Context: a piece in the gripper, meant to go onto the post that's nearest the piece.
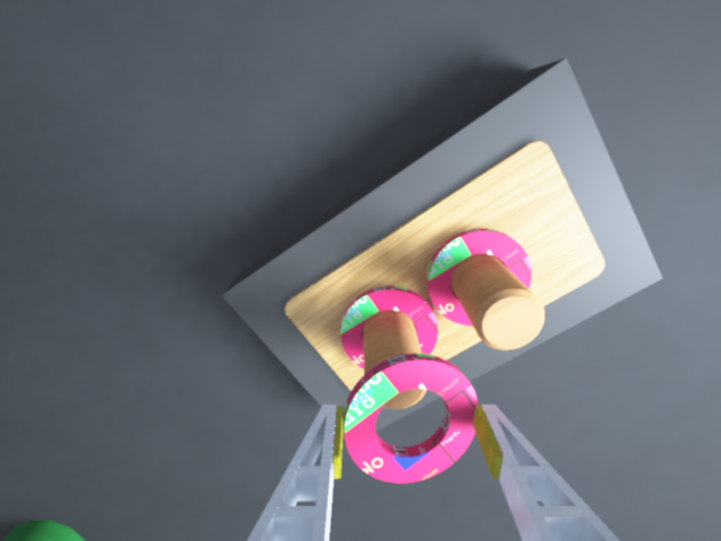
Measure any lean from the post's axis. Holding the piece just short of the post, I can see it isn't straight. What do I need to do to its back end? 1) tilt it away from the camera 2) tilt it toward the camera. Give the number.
1
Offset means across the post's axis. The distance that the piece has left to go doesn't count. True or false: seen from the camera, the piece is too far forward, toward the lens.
False
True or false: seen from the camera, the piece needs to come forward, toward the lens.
True
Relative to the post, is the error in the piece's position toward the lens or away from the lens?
Away from the lens
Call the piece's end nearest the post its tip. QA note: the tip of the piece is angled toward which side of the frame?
Left
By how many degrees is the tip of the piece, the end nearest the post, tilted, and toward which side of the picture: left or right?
11° to the left
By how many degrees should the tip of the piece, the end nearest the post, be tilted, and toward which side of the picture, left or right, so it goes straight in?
11° to the right
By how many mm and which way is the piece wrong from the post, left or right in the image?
2.9 mm right
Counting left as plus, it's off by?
-2.9 mm
